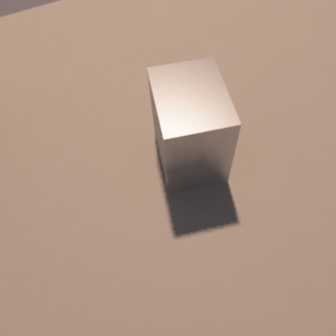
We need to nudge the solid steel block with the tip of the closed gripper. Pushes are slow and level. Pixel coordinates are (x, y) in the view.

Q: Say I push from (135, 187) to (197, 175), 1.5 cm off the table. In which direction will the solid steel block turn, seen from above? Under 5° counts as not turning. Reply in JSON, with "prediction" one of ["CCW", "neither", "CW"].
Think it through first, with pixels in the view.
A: In the view, it goes mostly right.
The center of mass is at (190, 128). Projected to the push's height, it's at (189, 141).
The push's line passes below the center of mass.
Pushing right, below the center of mass, turns it counterclockwise.
Answer: {"prediction": "CCW"}
